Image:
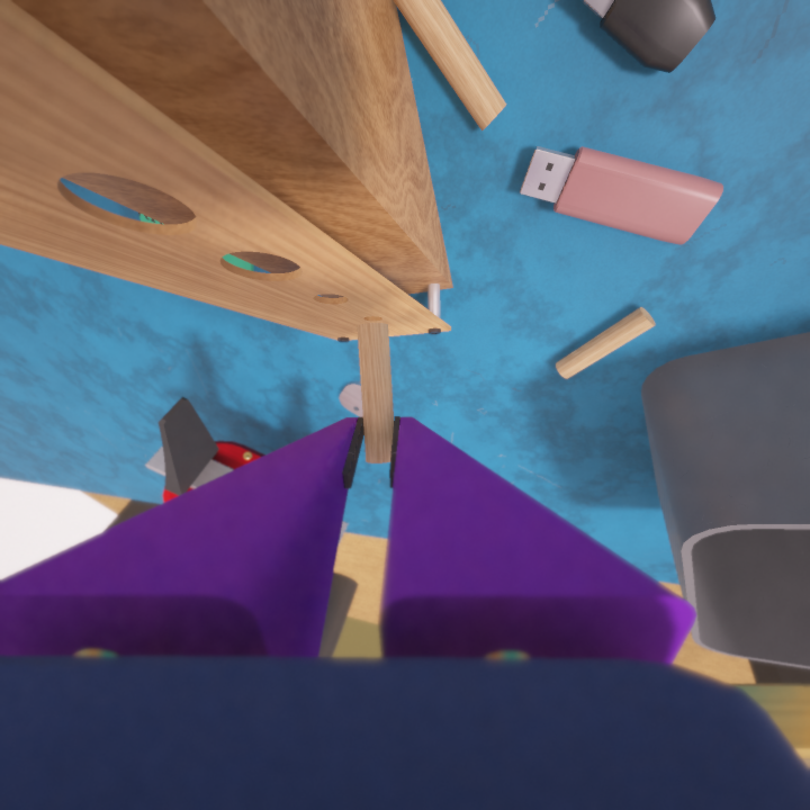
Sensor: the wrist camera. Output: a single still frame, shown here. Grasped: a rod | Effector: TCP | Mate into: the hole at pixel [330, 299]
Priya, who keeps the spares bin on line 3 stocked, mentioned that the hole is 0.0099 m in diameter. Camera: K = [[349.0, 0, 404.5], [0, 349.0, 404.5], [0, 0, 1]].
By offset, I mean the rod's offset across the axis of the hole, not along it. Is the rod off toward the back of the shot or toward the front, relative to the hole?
Toward the front

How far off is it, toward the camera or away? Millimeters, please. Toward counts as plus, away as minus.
+6.2 mm

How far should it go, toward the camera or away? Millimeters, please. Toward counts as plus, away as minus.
-6.2 mm

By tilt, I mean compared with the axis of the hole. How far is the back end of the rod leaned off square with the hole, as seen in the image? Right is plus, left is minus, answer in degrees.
3°

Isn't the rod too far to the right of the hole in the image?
Yes

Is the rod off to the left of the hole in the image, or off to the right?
It's off to the right.
